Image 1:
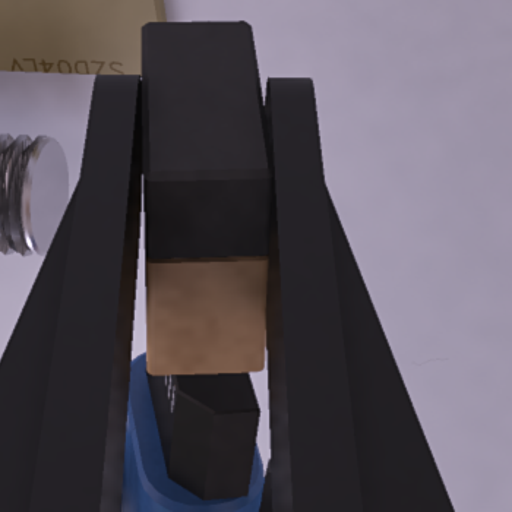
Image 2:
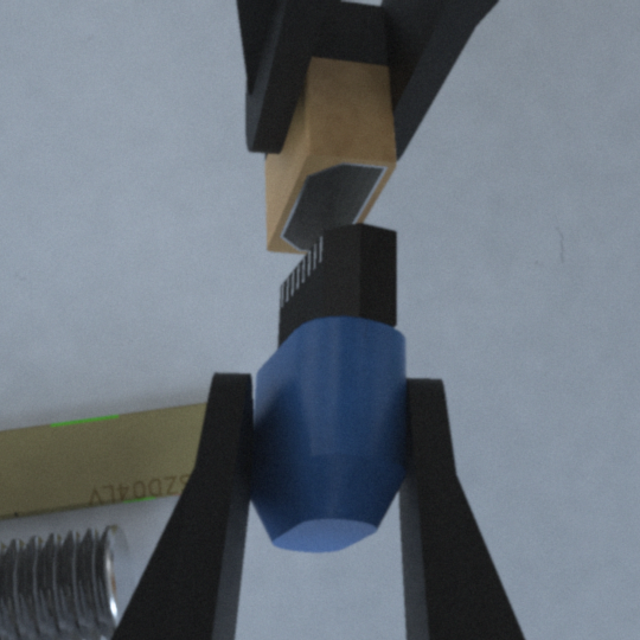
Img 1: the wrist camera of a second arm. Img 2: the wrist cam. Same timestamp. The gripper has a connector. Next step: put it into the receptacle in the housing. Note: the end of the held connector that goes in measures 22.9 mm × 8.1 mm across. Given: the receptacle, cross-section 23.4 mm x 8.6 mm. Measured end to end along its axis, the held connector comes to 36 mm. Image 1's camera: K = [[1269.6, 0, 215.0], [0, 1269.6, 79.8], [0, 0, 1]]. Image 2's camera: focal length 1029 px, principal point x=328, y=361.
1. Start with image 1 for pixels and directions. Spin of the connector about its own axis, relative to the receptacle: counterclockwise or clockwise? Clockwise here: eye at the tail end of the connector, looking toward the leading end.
Clockwise
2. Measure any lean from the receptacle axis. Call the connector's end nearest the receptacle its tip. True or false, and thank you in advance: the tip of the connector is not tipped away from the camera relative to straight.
False
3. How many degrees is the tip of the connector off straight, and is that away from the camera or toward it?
2°, away from the camera
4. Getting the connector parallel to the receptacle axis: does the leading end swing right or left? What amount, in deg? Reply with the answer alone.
Left, 4°
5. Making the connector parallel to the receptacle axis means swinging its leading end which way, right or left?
Left
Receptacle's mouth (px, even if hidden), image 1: x=200, y=280
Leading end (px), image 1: x=201, y=334
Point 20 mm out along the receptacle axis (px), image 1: x=198, y=413
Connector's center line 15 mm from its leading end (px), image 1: x=189, y=432
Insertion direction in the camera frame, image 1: [0.02, -0.84, -0.55]
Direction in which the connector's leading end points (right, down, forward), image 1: [0.09, -0.85, -0.51]
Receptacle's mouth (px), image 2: x=327, y=210
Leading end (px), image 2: x=330, y=264
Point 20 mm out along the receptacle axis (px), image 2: x=333, y=351
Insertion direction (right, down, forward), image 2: [-0.04, -0.94, 0.35]
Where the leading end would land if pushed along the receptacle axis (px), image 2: x=328, y=211
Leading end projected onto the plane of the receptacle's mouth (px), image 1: x=201, y=279
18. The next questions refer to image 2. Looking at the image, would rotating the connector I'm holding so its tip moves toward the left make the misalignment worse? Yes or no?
No
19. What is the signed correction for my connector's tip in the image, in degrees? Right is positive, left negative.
-4°
